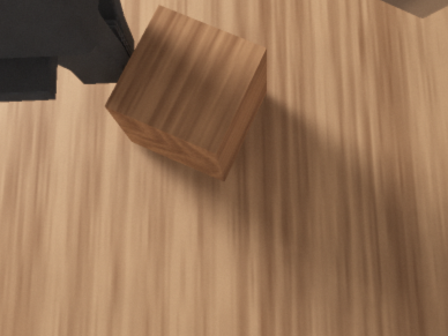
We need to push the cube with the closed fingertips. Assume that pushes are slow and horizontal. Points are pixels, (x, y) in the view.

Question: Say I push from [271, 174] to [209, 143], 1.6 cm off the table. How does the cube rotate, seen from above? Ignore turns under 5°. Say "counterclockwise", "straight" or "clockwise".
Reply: clockwise
